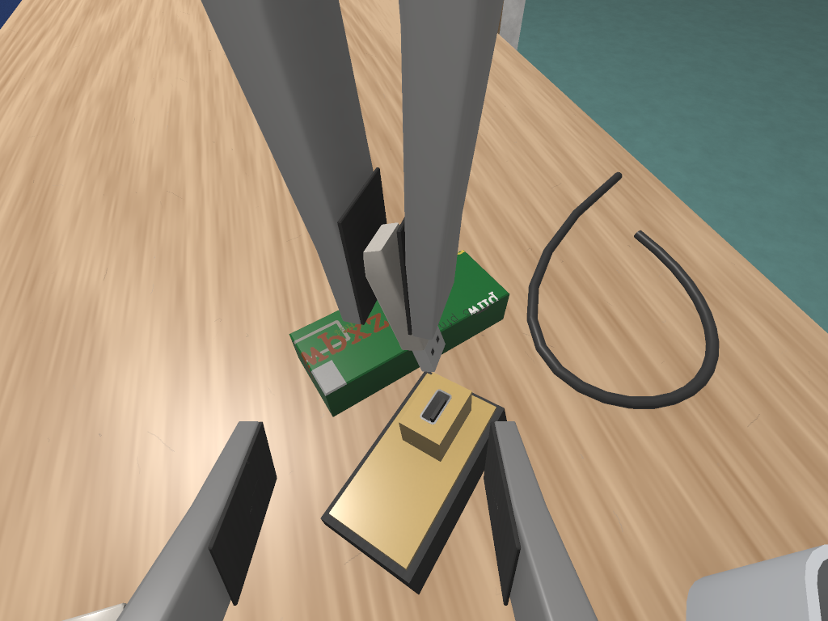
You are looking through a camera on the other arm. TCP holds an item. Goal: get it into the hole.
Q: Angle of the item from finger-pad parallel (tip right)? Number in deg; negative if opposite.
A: 17.4
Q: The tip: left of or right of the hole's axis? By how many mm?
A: 1 mm right
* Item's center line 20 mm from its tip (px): (413, 311)
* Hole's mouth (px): (436, 406)
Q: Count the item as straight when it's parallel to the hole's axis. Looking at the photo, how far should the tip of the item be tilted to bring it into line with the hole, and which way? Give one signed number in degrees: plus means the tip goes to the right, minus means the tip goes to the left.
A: -14.2°
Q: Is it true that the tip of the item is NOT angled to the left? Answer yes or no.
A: yes
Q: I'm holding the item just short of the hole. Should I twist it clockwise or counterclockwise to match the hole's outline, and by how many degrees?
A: Clockwise, 14.4 degrees.
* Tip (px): (434, 357)
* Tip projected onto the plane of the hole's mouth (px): (437, 407)
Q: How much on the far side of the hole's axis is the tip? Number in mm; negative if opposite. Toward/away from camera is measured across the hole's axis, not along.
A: -1
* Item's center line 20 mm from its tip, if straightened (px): (431, 317)
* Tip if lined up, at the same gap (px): (432, 356)
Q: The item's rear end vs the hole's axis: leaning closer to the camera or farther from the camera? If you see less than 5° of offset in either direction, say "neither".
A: Farther
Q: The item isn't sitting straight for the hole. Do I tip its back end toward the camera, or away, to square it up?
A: Toward
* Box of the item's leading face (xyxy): [421, 343, 445, 372]
